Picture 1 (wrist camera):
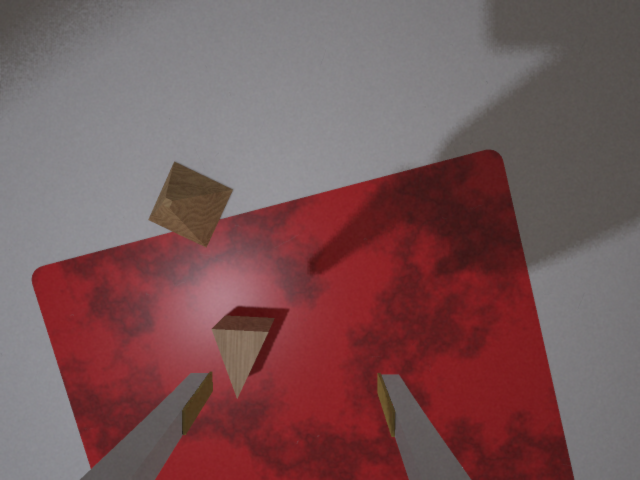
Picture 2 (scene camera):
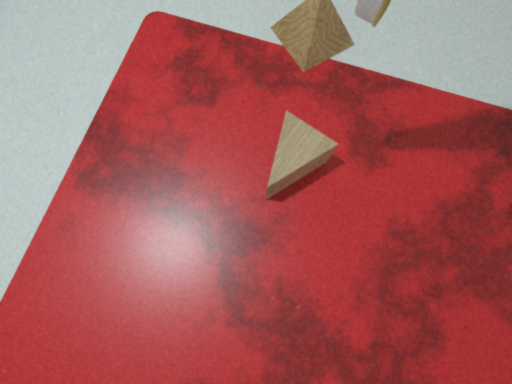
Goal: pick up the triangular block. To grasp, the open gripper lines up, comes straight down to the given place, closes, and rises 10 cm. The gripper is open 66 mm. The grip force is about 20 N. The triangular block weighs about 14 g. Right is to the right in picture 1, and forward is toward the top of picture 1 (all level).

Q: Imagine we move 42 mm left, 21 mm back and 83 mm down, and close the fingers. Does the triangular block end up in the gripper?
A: Yes.

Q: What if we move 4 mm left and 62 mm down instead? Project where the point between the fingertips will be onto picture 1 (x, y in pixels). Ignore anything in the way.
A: (296, 331)

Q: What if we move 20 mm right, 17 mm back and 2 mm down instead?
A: (344, 421)

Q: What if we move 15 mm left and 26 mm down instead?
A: (267, 356)

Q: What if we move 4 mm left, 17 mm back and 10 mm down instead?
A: (287, 407)

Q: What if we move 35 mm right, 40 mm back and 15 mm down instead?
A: (374, 452)

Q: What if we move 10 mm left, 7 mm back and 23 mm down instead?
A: (277, 373)

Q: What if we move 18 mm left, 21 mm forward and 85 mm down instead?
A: (276, 287)

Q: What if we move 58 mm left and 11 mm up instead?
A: (137, 396)
